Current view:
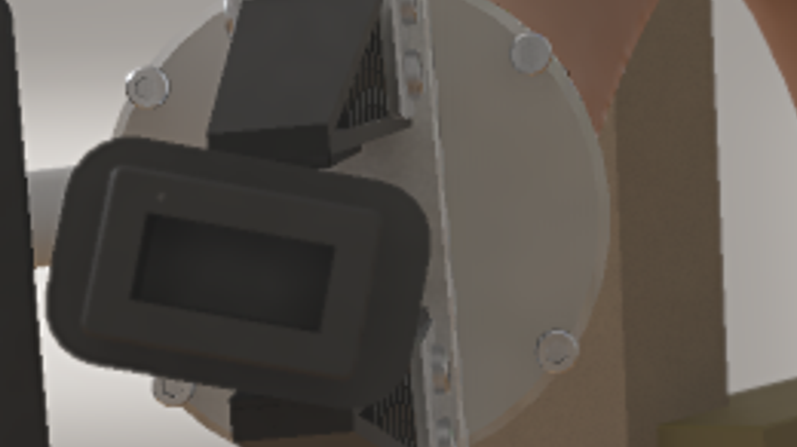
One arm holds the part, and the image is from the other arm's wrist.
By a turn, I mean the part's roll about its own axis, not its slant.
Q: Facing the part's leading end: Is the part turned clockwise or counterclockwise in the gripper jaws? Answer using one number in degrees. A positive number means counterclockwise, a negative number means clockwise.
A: -16
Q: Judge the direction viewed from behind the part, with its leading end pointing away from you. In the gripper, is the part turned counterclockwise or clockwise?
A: counterclockwise
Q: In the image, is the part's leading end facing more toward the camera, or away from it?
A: toward
